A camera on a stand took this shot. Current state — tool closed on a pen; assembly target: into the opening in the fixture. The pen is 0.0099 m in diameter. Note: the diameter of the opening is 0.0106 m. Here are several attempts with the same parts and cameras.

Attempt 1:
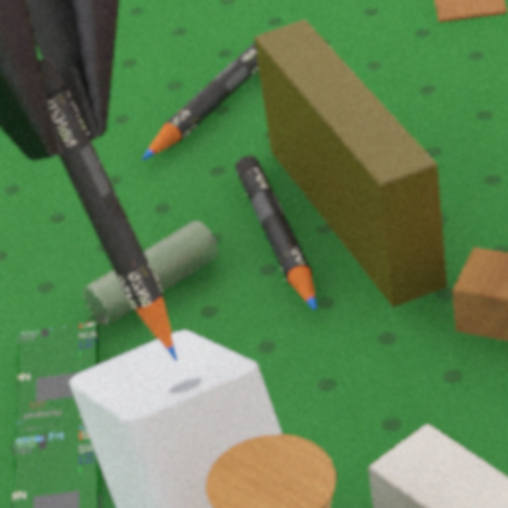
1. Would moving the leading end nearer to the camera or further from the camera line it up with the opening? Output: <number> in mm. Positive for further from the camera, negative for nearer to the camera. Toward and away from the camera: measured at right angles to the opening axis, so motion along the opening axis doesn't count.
-3.7

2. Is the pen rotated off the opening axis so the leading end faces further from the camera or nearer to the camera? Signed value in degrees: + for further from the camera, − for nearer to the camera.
+4

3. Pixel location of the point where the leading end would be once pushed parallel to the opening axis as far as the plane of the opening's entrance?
(184, 382)

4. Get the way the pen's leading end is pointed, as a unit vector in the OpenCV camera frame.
[0.43, 0.87, 0.23]

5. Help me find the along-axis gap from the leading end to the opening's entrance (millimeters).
6.6 mm

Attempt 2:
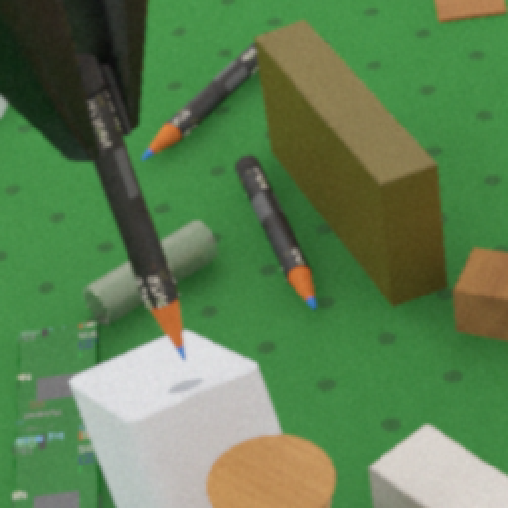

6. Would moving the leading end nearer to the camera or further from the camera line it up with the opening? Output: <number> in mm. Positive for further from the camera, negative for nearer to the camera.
-1.1

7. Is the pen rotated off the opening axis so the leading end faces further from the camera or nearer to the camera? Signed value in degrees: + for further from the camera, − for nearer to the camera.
+12

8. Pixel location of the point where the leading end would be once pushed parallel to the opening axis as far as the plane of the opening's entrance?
(192, 382)

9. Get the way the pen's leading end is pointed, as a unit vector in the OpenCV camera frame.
[0.33, 0.86, 0.38]

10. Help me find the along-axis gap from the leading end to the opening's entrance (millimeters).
6.9 mm

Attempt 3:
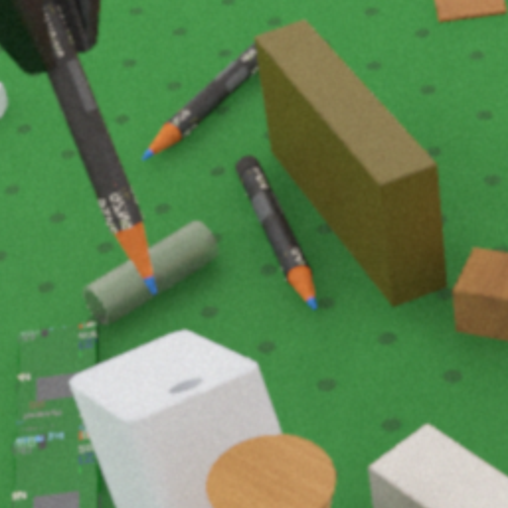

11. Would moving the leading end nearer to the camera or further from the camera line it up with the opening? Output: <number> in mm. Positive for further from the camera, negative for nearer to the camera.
+6.2

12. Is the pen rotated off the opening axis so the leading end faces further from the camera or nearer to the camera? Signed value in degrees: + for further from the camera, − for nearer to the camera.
-5

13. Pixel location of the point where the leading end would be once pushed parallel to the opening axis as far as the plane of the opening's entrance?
(190, 390)

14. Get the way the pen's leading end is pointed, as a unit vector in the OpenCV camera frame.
[0.38, 0.92, 0.08]

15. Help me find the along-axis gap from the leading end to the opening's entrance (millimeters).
29.2 mm

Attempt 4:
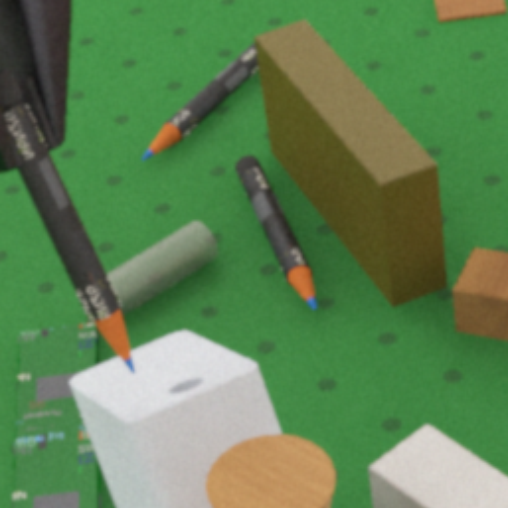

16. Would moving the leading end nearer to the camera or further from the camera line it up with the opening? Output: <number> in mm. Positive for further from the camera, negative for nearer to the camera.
0.0

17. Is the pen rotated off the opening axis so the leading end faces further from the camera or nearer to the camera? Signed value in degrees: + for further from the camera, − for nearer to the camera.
+6

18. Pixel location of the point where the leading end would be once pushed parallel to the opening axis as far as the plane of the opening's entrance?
(144, 400)

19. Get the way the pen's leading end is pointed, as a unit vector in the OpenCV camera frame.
[0.41, 0.87, 0.27]

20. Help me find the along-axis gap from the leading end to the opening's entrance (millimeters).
8.5 mm

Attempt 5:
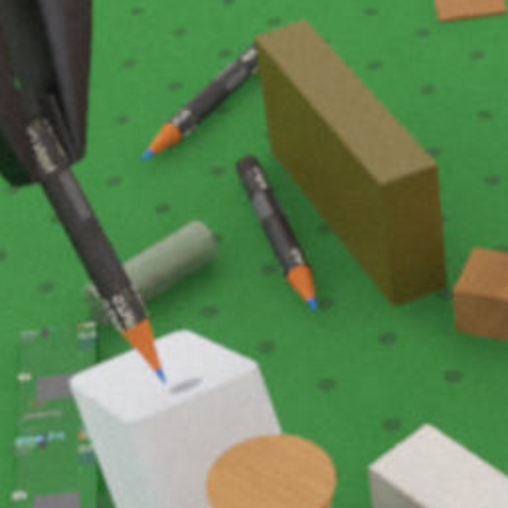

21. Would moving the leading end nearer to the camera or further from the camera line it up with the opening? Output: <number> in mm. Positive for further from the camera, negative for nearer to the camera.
-5.7

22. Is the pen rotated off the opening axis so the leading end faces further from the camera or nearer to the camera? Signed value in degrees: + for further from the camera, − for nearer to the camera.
0

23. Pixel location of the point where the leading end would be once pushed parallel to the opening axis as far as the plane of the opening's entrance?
(166, 386)

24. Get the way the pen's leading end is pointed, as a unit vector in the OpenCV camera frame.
[0.46, 0.87, 0.18]

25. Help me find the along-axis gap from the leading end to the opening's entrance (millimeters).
1.2 mm

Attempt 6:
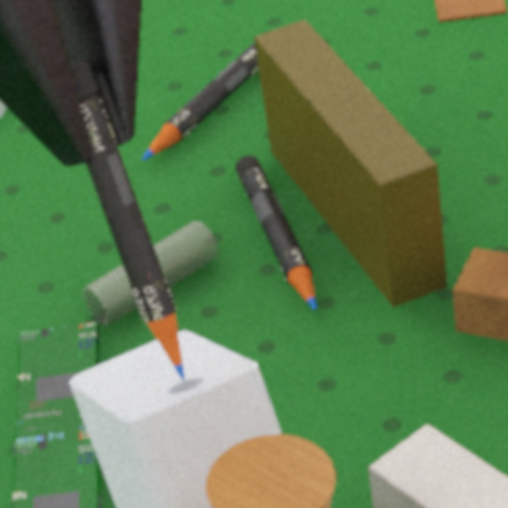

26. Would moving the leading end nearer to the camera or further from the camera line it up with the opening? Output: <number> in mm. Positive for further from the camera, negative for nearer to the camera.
0.0

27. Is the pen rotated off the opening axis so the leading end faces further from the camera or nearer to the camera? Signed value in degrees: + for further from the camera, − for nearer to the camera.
0

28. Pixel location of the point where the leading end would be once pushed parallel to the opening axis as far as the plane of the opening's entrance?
(185, 385)

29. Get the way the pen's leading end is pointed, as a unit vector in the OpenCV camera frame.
[0.34, 0.92, 0.18]

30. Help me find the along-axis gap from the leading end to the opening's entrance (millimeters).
1.8 mm

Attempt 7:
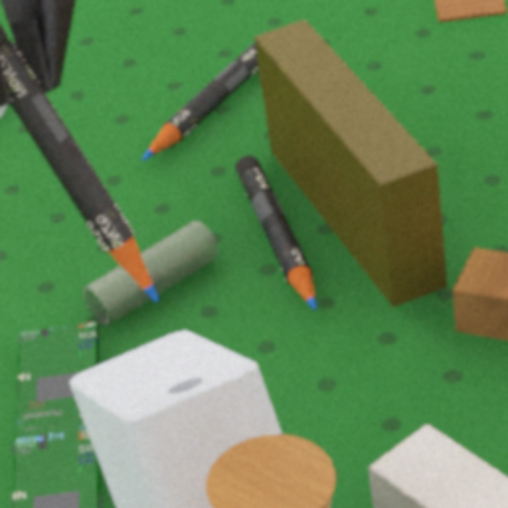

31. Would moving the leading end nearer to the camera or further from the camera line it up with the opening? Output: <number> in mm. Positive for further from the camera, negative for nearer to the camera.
-6.4

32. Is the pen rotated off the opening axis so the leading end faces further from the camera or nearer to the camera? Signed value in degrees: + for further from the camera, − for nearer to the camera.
0

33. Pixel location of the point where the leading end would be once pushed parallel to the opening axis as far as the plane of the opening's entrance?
(185, 379)

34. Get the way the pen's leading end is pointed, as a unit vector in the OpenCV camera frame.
[0.54, 0.83, 0.17]

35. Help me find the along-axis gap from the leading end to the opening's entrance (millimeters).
24.2 mm

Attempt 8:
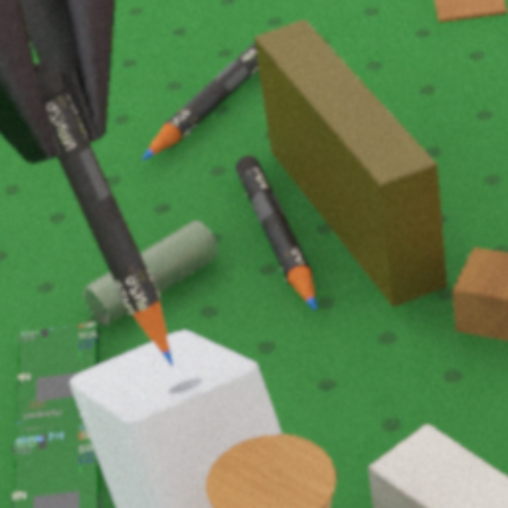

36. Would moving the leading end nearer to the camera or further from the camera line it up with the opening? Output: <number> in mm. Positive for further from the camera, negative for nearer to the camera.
-1.9

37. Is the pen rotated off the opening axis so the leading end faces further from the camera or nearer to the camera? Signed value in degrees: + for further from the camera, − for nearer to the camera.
+4

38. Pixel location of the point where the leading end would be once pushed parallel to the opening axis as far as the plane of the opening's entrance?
(179, 385)

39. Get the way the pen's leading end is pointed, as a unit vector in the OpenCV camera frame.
[0.41, 0.88, 0.24]

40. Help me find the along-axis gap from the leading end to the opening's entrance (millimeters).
6.2 mm
